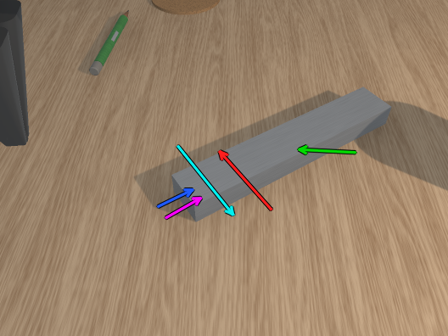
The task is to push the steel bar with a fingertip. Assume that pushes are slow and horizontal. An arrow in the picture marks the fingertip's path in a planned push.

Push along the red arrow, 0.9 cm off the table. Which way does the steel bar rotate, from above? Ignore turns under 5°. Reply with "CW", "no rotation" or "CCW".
CW
